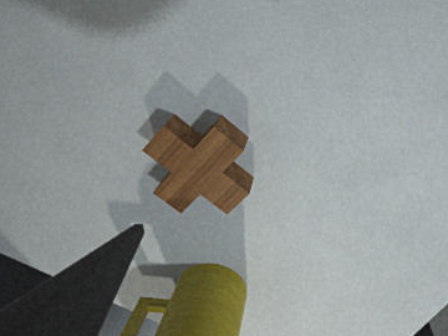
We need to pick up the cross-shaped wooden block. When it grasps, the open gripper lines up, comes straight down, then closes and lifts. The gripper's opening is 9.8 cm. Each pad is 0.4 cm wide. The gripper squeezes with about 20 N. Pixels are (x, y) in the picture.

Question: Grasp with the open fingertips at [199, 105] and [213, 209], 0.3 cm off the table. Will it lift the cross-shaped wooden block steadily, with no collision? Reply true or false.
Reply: true
